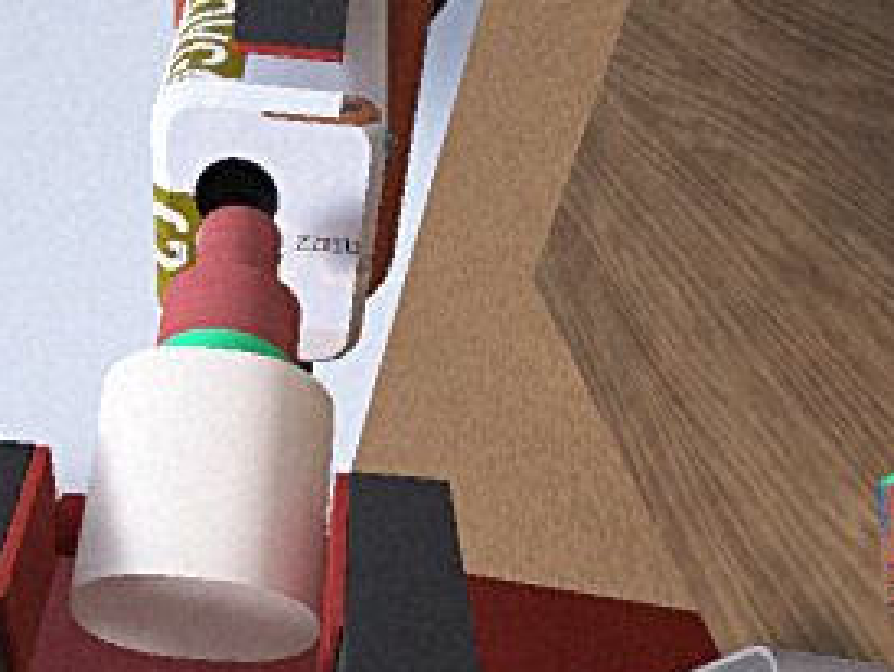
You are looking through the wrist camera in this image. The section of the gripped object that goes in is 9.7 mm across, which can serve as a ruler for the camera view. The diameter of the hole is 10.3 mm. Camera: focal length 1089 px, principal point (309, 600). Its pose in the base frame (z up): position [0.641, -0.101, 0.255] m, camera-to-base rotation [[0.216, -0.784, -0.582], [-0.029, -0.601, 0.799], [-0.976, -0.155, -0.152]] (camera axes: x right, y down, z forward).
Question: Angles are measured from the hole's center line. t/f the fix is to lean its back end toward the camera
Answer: true
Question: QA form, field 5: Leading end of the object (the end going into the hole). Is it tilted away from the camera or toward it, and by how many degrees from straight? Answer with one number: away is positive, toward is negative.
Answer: -18.0°
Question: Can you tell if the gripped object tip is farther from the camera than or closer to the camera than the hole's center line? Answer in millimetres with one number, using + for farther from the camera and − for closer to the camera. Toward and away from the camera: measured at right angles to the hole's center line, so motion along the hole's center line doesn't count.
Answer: -2
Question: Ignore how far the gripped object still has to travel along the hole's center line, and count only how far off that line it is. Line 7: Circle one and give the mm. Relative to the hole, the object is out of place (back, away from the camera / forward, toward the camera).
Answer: Forward, toward the camera, 2 mm
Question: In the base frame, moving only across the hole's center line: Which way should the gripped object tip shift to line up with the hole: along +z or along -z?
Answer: +z
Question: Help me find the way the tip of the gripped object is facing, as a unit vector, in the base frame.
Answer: [0.51, 0.86, 0.02]
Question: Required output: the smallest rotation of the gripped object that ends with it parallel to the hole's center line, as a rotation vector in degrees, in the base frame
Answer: [-2, 1, 18]
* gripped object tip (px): (241, 233)
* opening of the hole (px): (236, 198)
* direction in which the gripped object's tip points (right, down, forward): [0.07, -0.92, 0.39]
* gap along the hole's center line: 11 mm
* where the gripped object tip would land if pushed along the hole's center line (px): (249, 186)
